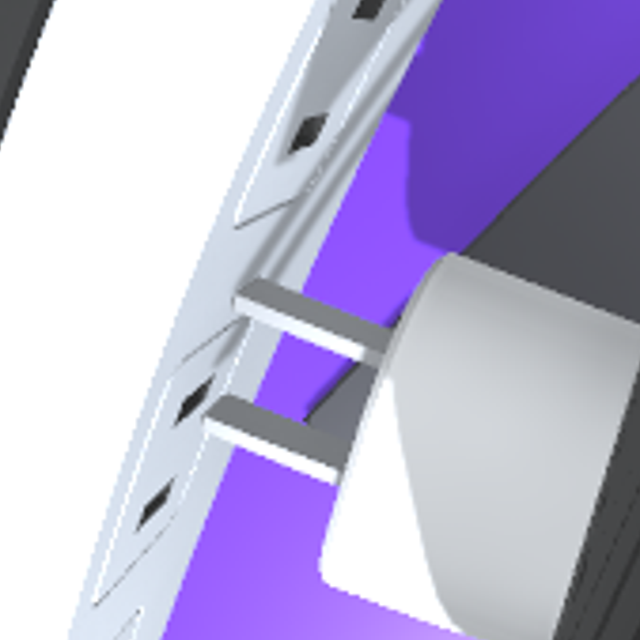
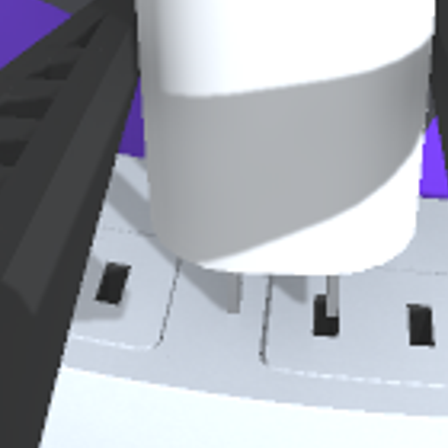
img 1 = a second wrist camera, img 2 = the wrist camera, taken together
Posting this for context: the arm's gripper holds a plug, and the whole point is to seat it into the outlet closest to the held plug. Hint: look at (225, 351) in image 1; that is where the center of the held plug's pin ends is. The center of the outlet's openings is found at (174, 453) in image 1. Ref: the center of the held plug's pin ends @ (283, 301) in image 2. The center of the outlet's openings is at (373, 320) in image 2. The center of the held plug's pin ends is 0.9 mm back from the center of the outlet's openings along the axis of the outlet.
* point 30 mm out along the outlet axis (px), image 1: (444, 594)
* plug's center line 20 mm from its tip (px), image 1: (420, 429)
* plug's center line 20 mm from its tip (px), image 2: (284, 181)
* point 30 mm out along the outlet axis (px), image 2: (416, 139)
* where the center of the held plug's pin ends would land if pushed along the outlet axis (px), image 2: (282, 306)
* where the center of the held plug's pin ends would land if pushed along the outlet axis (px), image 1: (217, 347)
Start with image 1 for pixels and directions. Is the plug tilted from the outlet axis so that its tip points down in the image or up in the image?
down
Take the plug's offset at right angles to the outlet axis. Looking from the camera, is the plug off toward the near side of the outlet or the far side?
Near side
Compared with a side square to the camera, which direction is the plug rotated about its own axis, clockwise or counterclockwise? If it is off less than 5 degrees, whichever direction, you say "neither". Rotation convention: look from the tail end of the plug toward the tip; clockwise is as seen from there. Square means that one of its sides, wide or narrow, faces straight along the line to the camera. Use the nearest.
counterclockwise
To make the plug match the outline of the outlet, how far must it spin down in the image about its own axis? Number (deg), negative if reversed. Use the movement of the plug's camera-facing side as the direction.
-2
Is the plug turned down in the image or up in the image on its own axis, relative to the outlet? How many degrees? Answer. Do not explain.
2 degrees down
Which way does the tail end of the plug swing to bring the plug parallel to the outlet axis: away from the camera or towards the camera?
away
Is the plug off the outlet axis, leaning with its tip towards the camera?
no
